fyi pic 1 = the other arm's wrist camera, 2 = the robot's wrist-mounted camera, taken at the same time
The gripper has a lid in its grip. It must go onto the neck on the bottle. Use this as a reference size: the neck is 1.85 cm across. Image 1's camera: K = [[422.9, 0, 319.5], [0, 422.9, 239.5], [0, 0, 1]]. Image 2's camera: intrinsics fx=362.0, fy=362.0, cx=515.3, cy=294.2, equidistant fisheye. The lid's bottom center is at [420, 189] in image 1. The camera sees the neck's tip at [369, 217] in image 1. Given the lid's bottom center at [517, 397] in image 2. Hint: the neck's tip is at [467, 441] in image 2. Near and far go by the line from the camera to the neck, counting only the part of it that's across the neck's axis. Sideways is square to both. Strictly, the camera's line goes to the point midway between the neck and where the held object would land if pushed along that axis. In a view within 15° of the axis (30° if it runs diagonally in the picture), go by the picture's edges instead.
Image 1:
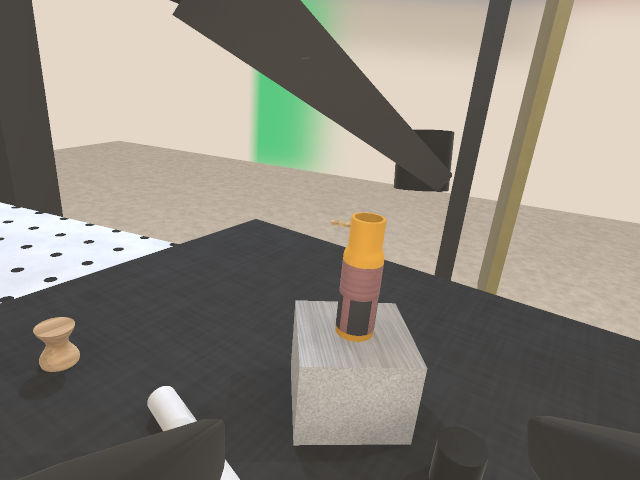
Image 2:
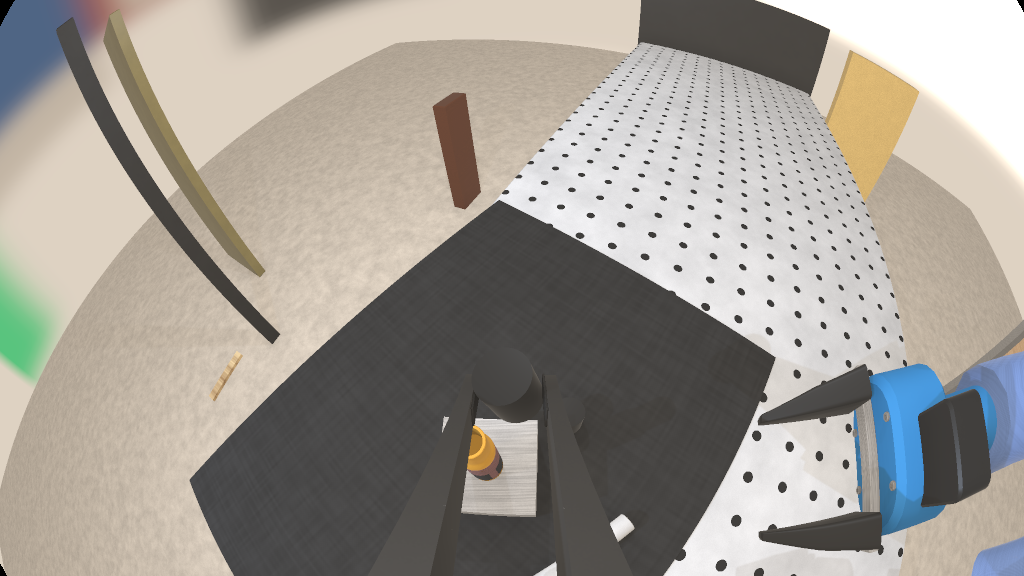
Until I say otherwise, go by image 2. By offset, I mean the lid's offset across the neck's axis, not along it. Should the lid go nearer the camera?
Yes
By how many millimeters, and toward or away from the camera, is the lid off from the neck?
3.3 mm away from the camera.
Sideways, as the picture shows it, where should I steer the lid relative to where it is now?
Further left
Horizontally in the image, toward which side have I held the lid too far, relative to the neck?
The right.
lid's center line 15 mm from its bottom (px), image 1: [423, 155]
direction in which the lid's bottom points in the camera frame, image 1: [-0.04, 0.98, 0.19]
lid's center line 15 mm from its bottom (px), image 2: [508, 385]
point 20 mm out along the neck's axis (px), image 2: [459, 430]
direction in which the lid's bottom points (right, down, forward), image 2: [0.24, 0.57, 0.79]
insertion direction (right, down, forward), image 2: [0.06, 0.60, 0.80]
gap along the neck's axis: 22.9 mm
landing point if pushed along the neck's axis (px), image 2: [519, 412]
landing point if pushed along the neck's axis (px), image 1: [412, 236]
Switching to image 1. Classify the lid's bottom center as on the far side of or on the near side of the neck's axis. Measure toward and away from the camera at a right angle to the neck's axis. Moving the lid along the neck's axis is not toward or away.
near side
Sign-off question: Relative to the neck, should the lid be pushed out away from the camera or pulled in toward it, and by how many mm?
Out away from the camera, 19.7 mm
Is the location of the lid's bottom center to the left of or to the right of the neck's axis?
right
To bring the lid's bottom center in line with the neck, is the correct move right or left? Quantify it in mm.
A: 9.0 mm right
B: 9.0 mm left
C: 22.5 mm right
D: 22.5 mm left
D
